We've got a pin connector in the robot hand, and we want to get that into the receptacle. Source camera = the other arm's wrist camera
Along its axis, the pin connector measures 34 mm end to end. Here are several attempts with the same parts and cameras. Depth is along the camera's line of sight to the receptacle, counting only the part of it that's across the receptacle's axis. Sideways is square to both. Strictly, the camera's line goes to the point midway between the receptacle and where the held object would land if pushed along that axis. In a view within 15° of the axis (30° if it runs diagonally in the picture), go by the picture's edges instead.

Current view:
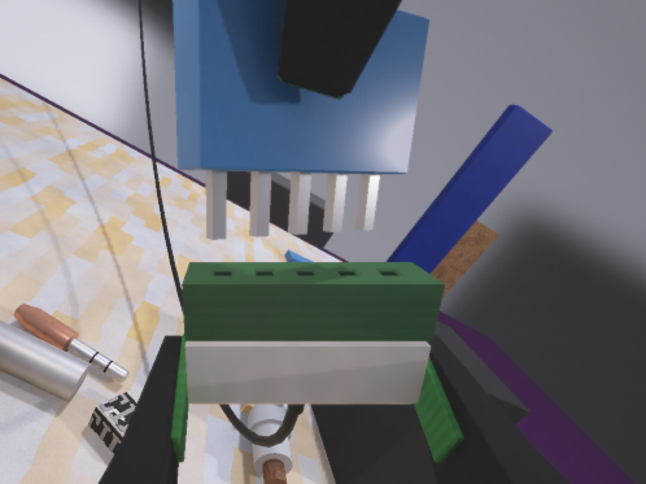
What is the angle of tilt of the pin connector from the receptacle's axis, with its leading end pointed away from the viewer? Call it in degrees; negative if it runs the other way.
-4.7
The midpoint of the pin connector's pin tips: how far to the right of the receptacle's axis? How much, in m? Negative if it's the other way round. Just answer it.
-0.0022
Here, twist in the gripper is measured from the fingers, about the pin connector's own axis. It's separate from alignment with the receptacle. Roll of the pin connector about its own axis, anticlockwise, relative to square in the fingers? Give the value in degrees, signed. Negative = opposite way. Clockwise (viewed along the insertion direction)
+31.9
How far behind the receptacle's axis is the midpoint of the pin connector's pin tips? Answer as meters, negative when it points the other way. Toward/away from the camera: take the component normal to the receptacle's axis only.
-0.0028
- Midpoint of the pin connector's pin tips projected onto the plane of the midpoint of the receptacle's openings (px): (294, 275)

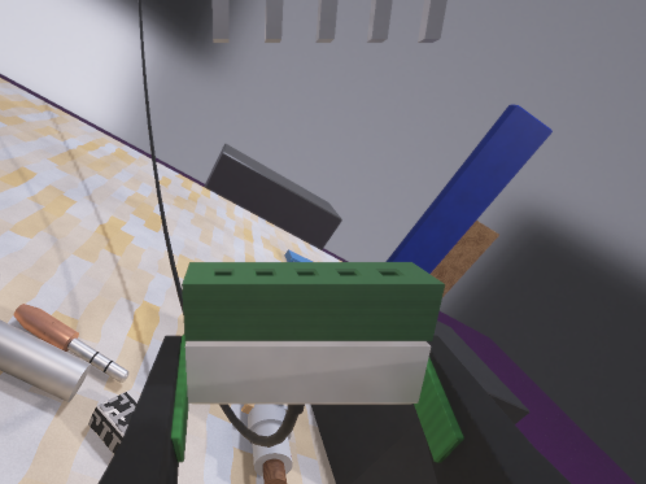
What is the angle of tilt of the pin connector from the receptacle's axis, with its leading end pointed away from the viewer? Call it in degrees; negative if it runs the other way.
0.0
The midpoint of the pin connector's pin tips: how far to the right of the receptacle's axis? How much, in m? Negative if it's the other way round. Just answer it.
0.0000
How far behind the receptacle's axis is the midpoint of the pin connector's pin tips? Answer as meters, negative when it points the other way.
0.0000
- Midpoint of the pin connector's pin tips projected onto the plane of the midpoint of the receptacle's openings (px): (306, 272)

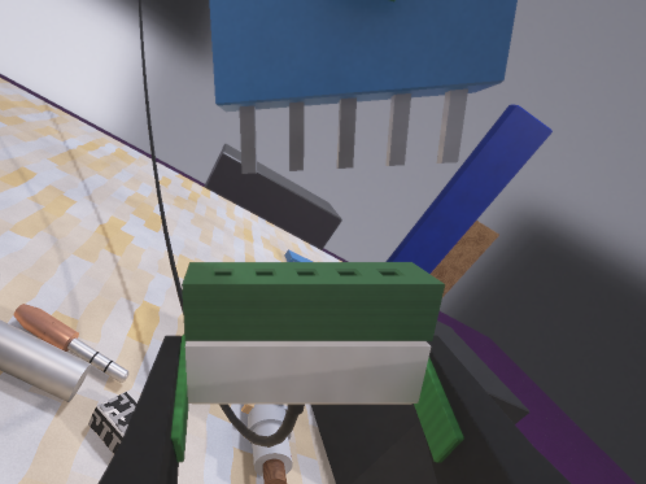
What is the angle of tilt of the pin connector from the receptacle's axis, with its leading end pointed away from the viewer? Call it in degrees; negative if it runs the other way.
-2.0
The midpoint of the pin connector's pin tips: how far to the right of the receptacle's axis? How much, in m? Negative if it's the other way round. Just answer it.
+0.0050
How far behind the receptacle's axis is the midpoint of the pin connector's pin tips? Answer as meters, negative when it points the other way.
-0.0010
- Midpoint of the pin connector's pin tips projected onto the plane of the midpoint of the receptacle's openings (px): (333, 275)

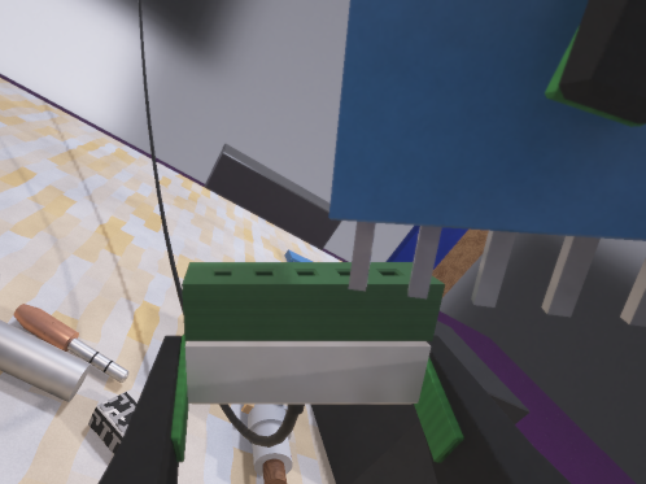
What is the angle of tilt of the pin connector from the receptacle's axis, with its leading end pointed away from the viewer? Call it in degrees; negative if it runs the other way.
0.0
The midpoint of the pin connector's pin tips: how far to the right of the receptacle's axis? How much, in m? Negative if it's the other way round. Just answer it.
+0.0264
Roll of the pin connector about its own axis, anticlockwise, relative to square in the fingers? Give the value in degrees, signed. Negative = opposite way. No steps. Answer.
-22.8
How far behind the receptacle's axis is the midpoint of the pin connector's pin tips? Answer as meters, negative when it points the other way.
-0.0149
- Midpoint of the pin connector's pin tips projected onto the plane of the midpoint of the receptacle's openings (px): (476, 324)
